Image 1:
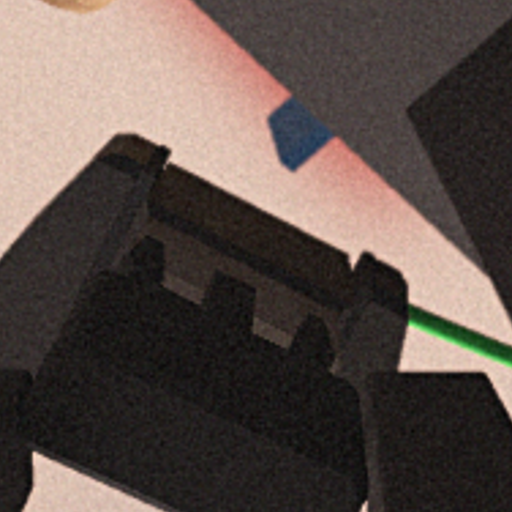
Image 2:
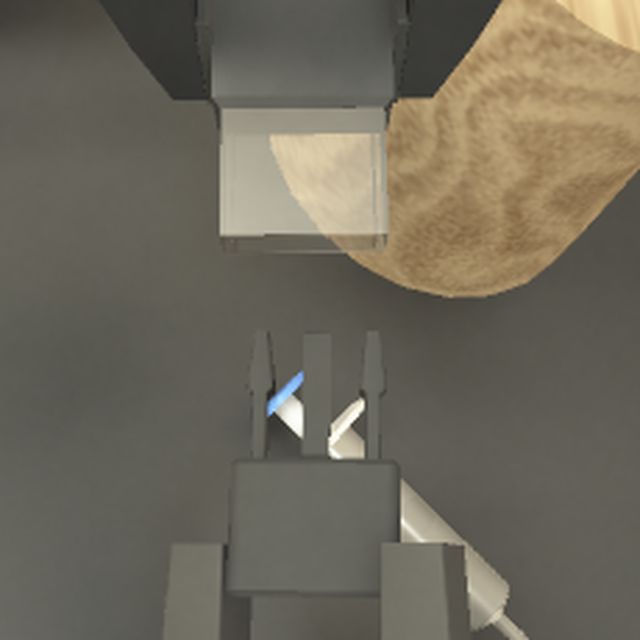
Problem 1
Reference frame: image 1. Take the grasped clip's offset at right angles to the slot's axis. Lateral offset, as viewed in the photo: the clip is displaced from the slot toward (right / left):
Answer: Right
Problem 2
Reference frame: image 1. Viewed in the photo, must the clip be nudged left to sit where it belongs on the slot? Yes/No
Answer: Yes
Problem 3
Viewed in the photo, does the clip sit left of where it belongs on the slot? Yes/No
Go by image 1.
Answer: No
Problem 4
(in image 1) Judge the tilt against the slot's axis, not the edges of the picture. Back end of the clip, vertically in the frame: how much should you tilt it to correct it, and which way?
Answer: 2.0°, up
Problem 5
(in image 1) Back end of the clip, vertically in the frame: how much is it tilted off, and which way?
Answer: 2.0°, down
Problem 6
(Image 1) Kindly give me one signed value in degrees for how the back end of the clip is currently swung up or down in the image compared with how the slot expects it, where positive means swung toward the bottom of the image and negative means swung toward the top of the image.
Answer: +2.0°
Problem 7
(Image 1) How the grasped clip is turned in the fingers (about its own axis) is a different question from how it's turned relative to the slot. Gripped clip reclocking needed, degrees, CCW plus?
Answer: +25.6°
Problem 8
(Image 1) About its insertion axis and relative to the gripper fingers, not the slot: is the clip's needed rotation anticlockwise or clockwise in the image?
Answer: anticlockwise
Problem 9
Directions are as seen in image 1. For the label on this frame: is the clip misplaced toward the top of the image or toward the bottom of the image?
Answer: Top
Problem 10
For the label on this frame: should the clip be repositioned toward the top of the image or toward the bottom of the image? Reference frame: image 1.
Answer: Bottom
